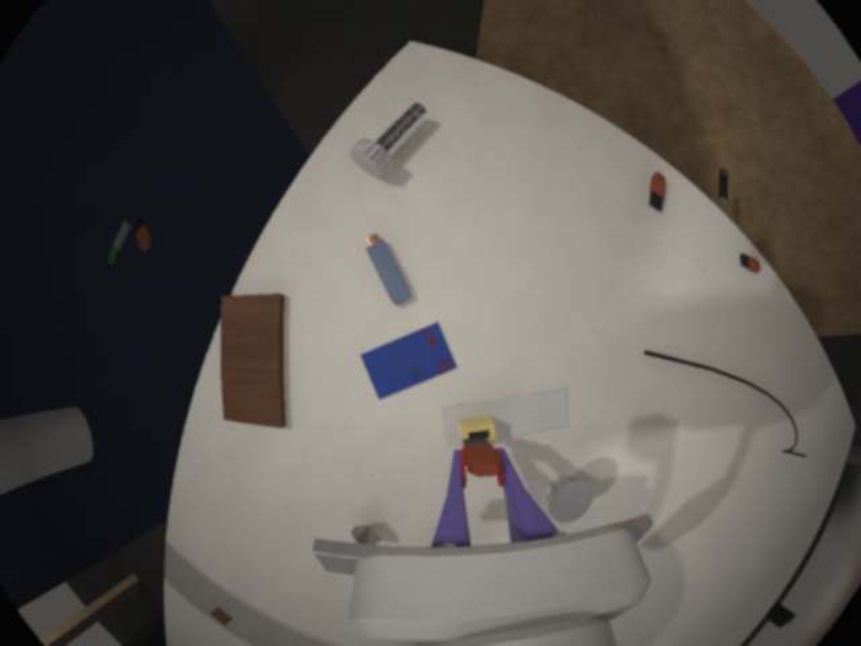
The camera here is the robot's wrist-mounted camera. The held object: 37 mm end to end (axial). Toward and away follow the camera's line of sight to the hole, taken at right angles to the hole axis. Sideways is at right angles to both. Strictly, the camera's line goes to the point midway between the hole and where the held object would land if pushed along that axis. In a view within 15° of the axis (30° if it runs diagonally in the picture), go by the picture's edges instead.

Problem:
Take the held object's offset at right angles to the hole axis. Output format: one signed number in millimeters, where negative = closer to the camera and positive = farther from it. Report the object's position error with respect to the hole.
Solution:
-4.4

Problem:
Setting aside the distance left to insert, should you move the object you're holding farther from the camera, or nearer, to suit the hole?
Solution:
Farther

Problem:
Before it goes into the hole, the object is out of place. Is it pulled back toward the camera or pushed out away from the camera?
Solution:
Pulled back

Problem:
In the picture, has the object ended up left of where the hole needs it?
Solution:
Yes

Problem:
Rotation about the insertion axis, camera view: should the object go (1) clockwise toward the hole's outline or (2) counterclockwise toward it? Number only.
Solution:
2

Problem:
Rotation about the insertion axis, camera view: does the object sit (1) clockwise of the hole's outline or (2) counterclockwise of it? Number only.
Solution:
1
